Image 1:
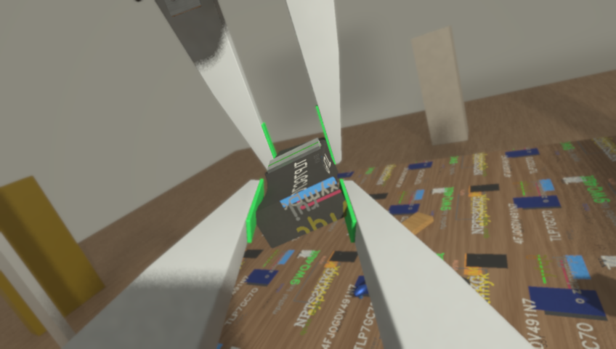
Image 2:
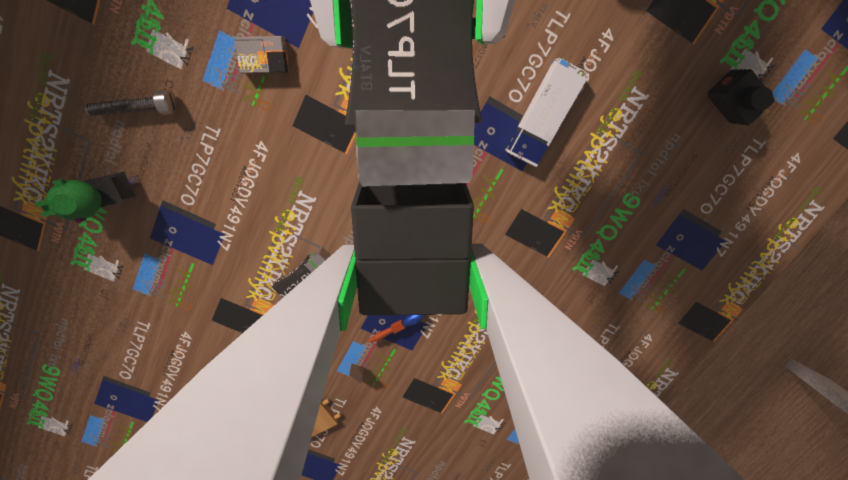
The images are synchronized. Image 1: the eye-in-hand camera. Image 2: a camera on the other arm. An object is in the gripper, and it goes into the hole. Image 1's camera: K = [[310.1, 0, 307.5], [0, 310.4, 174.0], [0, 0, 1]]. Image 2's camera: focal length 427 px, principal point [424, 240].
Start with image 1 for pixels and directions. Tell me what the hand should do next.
Swing the object's tail end 2.3° left and 7.3° toward the top of the picture, pivoting on its tip. Turn it 8.1° clockwise, as seen from its tail end. Shift the object 0.002 m right and 0.006 m toward the bottom of the picture. Then guide it straight in.

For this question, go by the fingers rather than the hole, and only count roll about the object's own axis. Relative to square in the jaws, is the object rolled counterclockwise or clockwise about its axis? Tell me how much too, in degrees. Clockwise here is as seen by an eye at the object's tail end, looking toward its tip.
counterclockwise, 26.9°
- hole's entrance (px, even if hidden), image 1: [305, 171]
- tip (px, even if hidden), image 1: [301, 163]
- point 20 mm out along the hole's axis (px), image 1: [303, 180]
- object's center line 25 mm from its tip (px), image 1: [301, 180]
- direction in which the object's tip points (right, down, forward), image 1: [-0.02, -0.35, 0.94]
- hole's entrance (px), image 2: [412, 191]
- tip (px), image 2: [411, 177]
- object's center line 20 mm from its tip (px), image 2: [410, 98]
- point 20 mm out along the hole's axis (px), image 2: [411, 119]
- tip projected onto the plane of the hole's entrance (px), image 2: [411, 199]
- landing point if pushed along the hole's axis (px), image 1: [302, 161]
